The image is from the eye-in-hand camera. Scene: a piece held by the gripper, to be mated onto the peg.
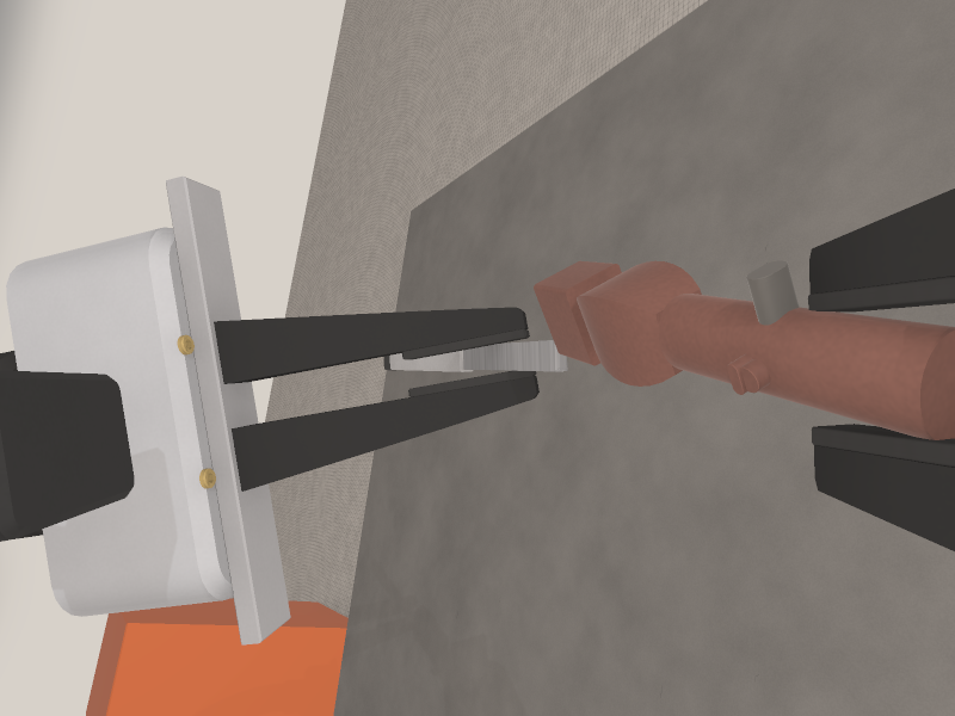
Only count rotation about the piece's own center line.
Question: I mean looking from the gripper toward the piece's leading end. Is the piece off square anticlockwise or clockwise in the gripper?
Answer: Anticlockwise
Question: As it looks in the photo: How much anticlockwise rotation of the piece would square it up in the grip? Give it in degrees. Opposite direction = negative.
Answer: -26.5
